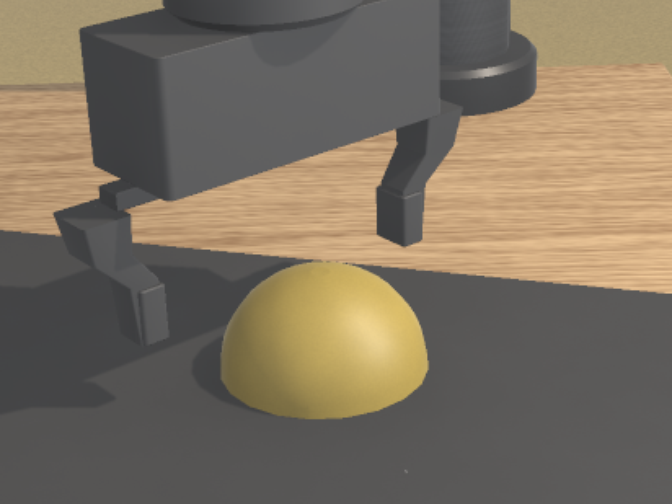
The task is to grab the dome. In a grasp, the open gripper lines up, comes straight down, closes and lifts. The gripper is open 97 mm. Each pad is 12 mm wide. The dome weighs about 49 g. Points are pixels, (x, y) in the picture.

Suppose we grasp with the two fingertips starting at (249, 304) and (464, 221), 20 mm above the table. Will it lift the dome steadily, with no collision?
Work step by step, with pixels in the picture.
Way in: a finger hits the dome at (259, 290).
Answer: No.
